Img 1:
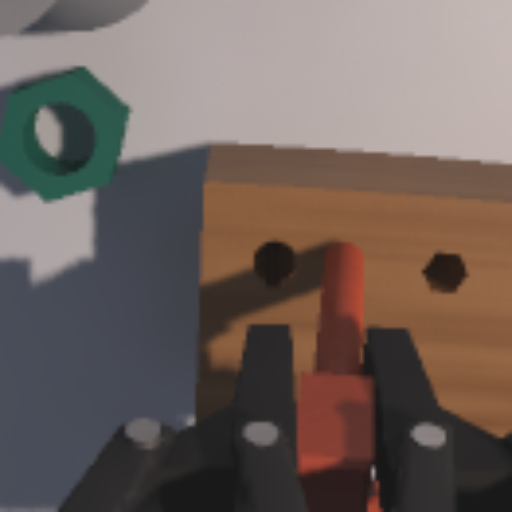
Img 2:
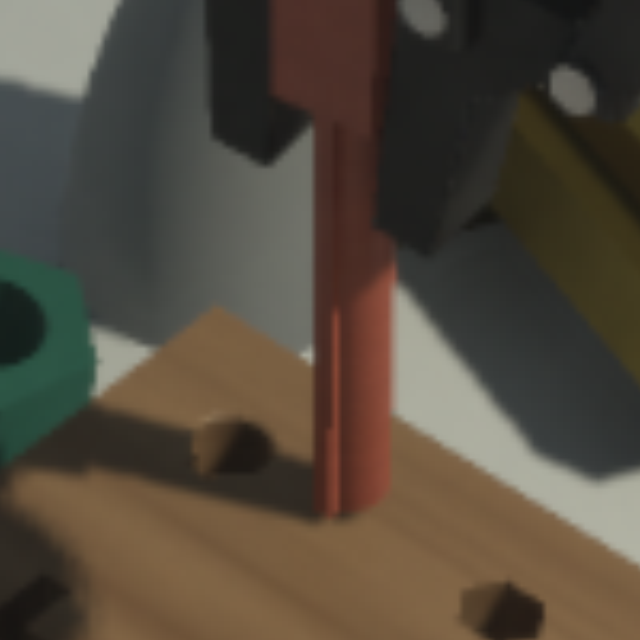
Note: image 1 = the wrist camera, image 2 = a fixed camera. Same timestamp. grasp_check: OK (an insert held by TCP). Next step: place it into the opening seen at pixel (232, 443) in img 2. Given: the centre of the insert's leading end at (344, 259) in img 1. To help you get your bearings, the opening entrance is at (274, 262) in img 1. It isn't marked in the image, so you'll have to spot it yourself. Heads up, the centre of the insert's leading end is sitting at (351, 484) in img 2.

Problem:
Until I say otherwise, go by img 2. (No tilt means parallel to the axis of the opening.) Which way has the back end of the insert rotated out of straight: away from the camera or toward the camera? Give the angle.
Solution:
Toward the camera, 4°
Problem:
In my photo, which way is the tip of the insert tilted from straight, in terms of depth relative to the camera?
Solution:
Away from the camera
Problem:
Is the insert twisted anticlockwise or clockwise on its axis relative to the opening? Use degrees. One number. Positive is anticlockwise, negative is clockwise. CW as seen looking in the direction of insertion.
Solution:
+2
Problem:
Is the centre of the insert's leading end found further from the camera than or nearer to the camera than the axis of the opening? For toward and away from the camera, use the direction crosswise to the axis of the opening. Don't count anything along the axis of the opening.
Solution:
nearer
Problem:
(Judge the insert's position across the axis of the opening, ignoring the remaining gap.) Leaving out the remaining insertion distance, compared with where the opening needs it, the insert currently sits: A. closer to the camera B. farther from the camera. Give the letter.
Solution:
A
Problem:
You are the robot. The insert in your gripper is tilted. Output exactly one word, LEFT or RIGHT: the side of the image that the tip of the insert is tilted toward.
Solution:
RIGHT
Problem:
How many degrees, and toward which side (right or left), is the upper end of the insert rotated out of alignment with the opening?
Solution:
9° to the left
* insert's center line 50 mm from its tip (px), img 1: (335, 406)
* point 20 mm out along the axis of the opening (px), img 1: (277, 299)
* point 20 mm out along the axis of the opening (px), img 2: (262, 288)
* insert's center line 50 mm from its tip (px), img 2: (357, 78)
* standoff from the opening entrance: 2.0 mm
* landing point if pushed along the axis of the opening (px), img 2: (348, 499)
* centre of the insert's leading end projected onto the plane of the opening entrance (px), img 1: (343, 256)
